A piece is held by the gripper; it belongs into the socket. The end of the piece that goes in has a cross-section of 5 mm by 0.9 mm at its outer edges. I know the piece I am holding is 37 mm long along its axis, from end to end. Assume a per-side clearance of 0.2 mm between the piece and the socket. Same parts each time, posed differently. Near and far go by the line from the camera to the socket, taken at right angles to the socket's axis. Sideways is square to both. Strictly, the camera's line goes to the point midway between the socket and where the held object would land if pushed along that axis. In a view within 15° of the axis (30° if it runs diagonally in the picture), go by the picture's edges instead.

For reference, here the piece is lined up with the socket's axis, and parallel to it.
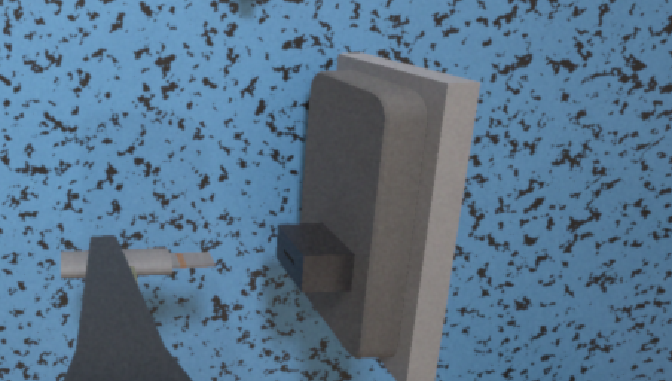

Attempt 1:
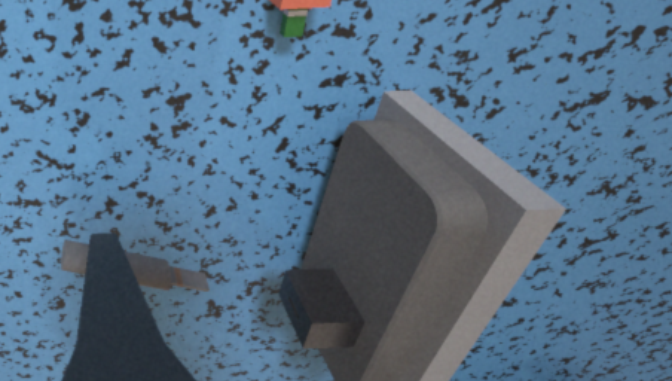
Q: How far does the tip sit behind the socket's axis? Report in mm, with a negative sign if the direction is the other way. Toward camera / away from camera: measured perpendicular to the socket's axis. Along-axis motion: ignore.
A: 4
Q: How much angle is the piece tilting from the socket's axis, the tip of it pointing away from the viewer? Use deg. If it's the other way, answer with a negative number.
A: 12
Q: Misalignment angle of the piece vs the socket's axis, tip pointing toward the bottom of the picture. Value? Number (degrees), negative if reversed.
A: 11
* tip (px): [206, 282]
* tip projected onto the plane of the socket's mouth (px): [280, 279]
